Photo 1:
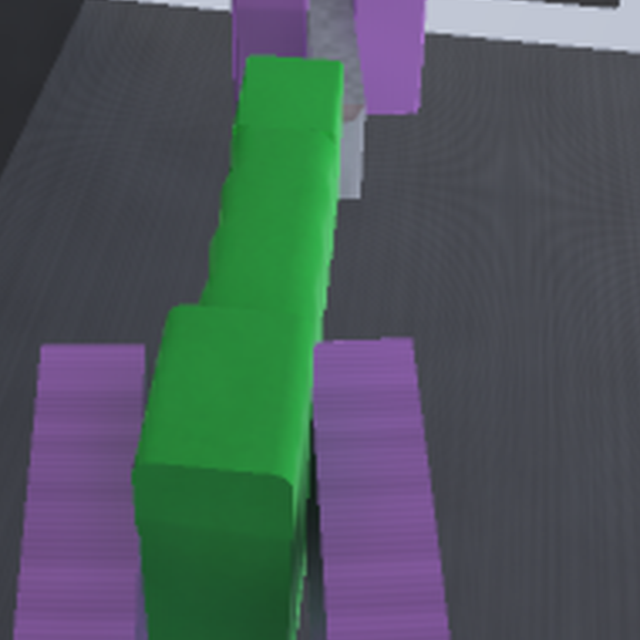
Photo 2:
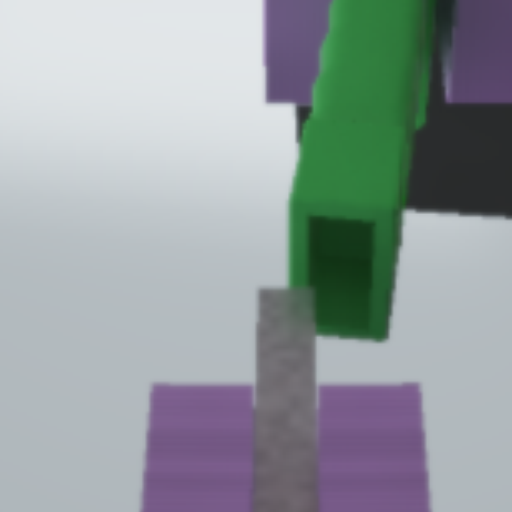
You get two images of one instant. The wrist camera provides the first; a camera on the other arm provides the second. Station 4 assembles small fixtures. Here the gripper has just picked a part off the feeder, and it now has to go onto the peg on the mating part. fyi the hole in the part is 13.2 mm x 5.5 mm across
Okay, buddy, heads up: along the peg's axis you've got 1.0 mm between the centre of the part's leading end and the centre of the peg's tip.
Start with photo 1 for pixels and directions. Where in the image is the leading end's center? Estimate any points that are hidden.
(294, 125)

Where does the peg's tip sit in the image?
(339, 161)

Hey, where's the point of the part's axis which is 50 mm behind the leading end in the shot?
(223, 561)

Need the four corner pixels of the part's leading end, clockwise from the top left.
(246, 52), (344, 58), (338, 194), (247, 187)

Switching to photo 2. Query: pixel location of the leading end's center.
(339, 274)

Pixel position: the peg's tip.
(285, 328)

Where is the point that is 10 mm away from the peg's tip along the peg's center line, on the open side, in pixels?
(285, 250)

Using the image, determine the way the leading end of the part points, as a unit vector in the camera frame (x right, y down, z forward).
[-0.14, 0.50, -0.86]

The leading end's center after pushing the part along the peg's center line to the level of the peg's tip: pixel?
(339, 282)

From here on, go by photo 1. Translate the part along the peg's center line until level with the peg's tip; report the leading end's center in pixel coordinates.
(293, 118)

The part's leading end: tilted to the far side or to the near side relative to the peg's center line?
far side

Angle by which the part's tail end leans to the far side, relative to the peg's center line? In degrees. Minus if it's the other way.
-2

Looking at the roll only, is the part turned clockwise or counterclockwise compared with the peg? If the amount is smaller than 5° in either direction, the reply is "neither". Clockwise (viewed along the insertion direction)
neither

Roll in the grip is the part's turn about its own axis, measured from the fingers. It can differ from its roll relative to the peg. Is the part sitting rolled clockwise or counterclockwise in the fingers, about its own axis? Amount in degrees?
0°

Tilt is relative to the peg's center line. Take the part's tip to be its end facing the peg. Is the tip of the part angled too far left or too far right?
Too far right

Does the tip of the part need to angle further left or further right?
Further left

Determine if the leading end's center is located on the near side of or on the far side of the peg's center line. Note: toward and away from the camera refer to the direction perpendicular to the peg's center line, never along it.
near side

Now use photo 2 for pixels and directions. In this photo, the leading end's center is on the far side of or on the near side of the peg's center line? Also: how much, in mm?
near side, 5.5 mm

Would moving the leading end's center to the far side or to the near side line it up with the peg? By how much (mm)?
far side, 5.5 mm
